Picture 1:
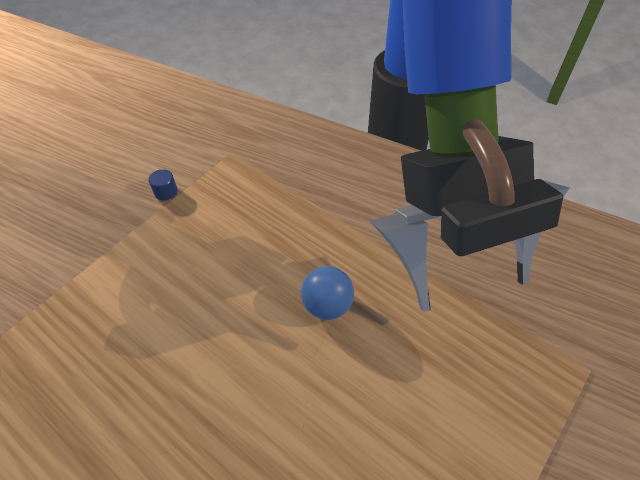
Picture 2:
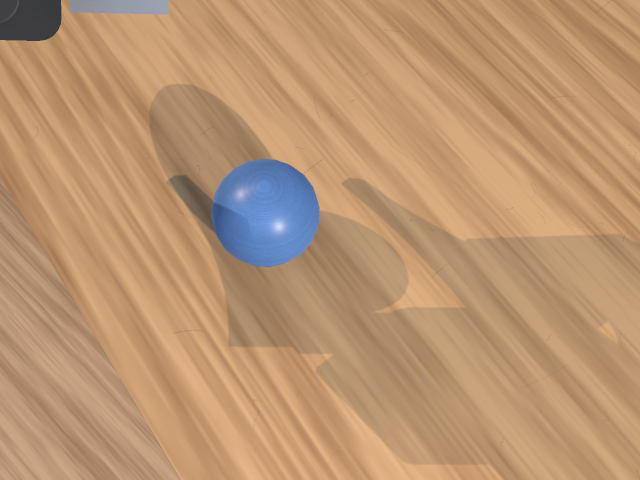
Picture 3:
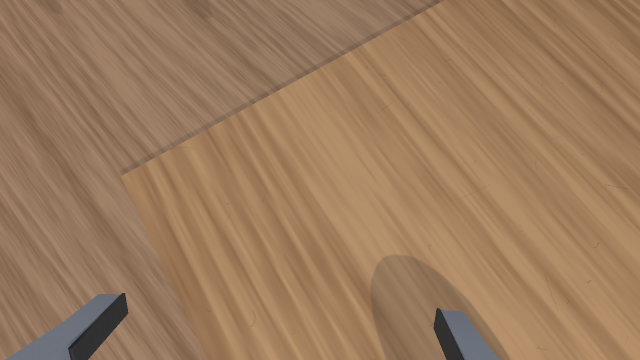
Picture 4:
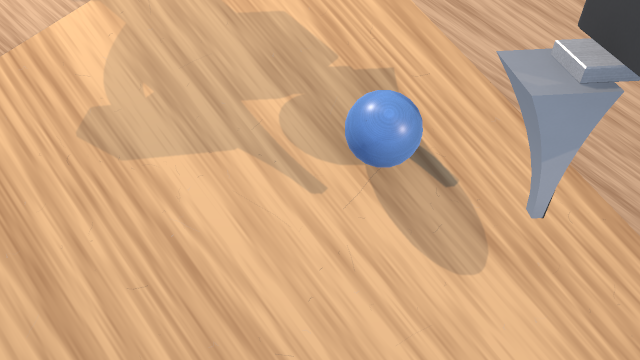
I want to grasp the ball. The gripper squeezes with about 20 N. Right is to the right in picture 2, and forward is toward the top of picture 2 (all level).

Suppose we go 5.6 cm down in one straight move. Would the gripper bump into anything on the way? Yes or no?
No
